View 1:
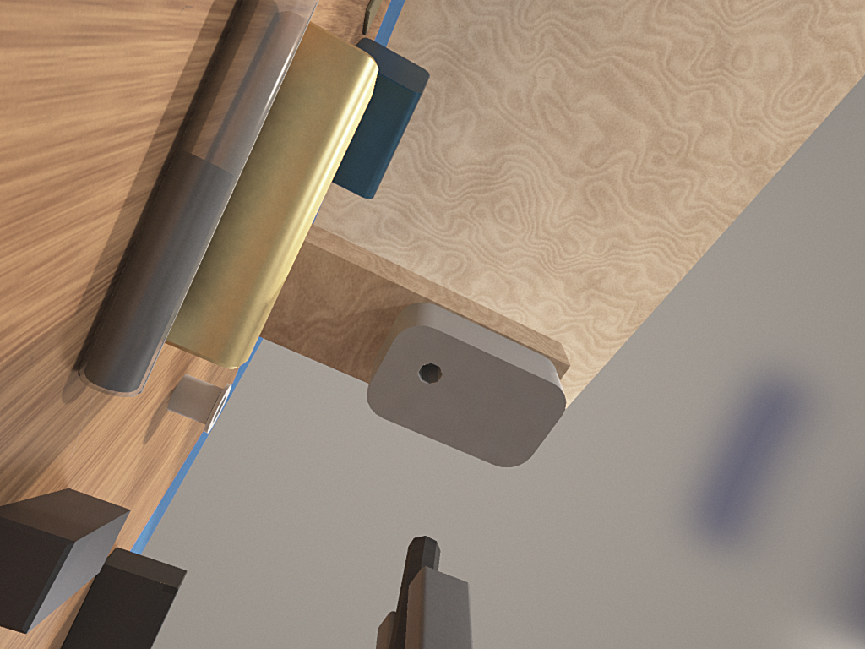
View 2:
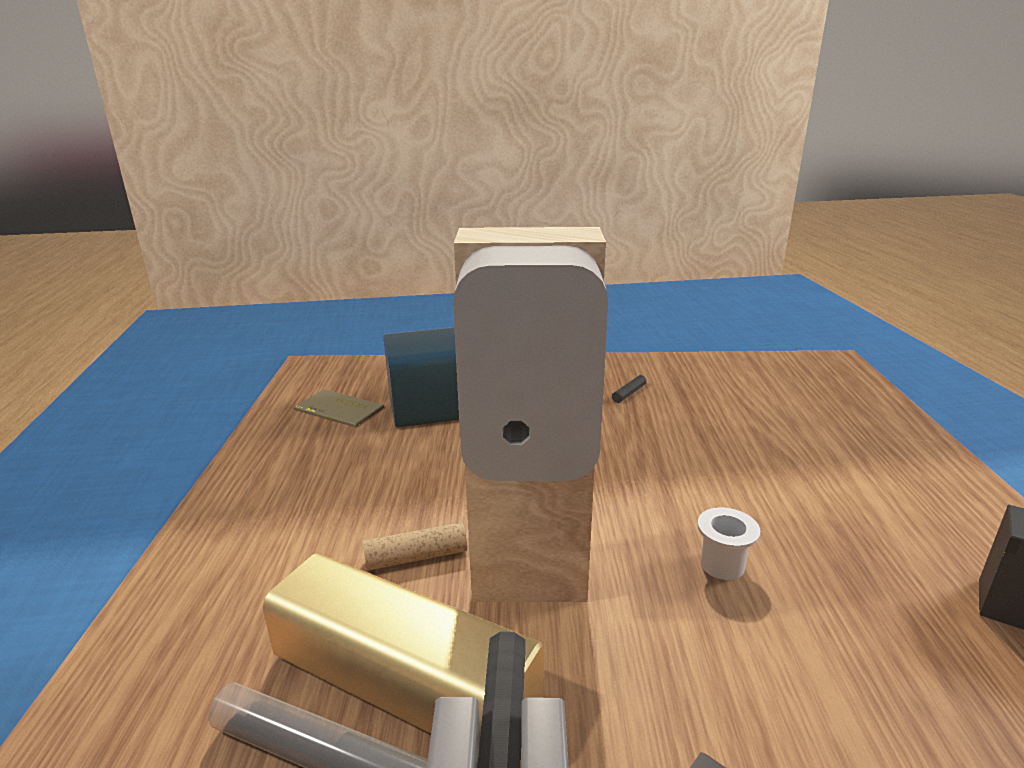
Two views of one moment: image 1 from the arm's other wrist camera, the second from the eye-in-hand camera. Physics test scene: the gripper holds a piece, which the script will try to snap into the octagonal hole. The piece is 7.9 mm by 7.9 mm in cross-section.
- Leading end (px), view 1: (424, 547)
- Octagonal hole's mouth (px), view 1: (430, 373)
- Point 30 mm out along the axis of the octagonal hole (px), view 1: (428, 417)
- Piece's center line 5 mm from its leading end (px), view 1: (422, 561)
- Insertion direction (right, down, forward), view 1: [0.01, -0.44, 0.90]
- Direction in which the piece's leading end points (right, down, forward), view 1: [0.10, -0.36, 0.93]
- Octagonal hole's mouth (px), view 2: (516, 432)
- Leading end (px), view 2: (507, 641)
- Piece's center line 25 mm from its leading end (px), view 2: (499, 756)
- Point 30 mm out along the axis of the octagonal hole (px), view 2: (515, 483)
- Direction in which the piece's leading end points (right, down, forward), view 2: [0.05, -0.54, 0.84]
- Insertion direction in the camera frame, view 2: [0.01, -0.44, 0.90]
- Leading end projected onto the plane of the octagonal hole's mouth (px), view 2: (512, 434)
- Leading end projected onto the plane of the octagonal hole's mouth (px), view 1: (430, 370)
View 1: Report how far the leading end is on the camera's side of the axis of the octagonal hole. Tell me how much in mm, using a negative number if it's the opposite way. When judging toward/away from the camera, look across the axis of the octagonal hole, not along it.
1.4
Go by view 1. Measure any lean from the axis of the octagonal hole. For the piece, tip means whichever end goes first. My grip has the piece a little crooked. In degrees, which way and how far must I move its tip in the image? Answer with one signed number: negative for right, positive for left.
4.9°
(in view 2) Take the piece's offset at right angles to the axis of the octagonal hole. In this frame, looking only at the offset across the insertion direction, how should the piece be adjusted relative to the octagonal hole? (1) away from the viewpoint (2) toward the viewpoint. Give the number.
2
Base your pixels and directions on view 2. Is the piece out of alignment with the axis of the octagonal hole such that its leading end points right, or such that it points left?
Right
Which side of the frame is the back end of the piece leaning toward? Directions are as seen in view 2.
Left
